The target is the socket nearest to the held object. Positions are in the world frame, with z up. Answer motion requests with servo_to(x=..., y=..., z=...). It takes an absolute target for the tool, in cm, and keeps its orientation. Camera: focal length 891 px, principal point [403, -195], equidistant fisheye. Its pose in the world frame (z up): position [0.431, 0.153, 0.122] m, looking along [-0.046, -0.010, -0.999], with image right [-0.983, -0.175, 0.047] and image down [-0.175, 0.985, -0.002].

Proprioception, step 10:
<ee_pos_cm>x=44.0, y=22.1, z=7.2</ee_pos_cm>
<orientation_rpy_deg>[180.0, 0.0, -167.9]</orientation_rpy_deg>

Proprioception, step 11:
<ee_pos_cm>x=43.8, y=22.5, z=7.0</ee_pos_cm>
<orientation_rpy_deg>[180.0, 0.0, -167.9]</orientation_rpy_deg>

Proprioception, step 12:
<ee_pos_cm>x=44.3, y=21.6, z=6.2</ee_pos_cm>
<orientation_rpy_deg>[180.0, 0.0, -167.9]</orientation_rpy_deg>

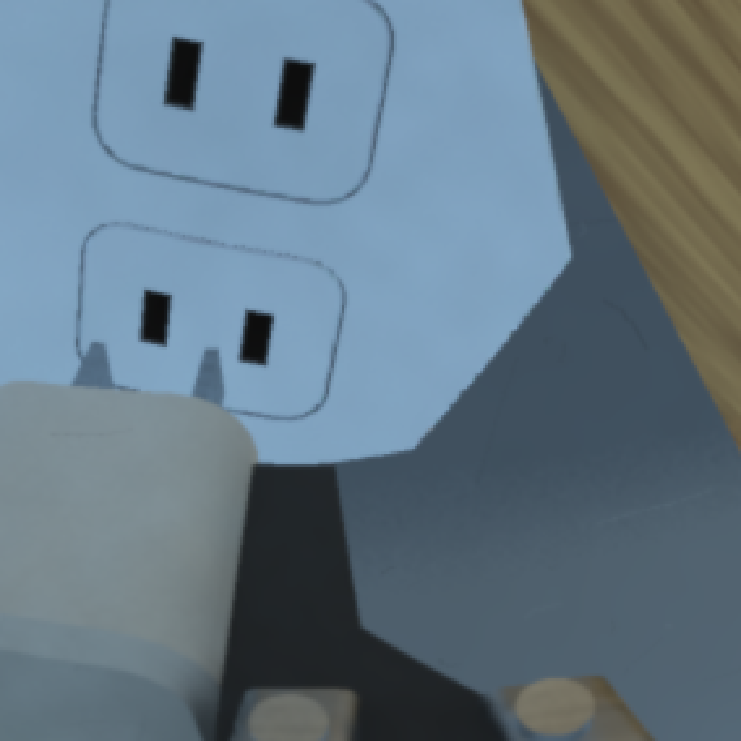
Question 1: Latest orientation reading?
[180.0, 0.0, -167.9]

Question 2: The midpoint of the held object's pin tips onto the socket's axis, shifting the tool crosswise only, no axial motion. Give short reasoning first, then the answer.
Now at x=44.3, y=21.6, z=6.2
Move by x=-0.3, y=0.2, z=0.0
x: 44.3 - 0.3 = 44.0
y: 21.6 + 0.2 = 21.8
z: 6.2 + 0.0 = 6.2
Answer: servo_to(x=44.0, y=21.8, z=6.2)

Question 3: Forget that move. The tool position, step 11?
x=43.8, y=22.5, z=7.0
